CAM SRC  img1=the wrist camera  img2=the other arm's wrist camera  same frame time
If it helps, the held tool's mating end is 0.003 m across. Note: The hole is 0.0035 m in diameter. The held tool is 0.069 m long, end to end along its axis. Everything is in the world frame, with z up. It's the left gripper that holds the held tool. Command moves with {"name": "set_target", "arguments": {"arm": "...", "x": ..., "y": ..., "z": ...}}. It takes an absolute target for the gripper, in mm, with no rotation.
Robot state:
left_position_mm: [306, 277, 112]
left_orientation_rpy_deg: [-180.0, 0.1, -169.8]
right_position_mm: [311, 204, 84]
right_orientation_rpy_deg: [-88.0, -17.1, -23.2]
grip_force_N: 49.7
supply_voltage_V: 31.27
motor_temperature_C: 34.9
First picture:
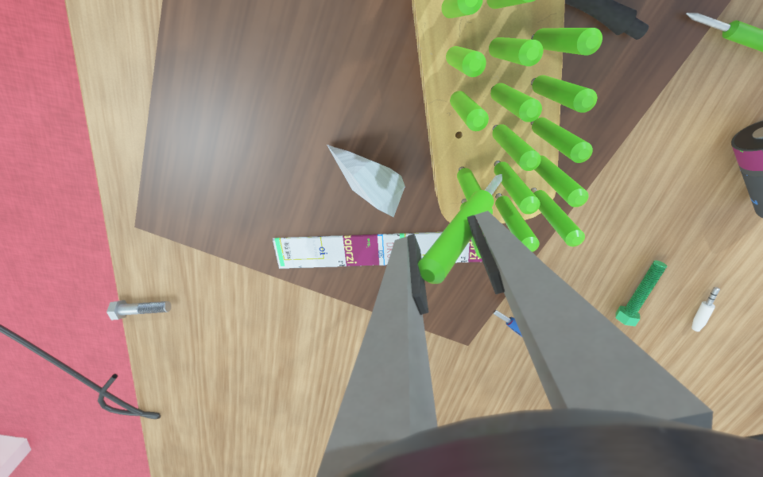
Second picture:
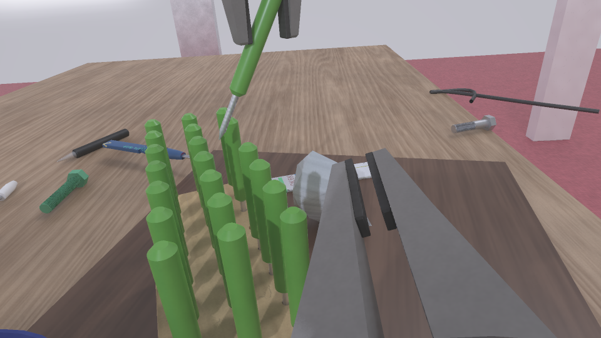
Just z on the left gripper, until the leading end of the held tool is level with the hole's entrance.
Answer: {"name": "set_target", "arguments": {"arm": "left", "x": 306, "y": 277, "z": 63}}
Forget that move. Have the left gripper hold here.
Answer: {"name": "set_target", "arguments": {"arm": "left", "x": 306, "y": 277, "z": 112}}
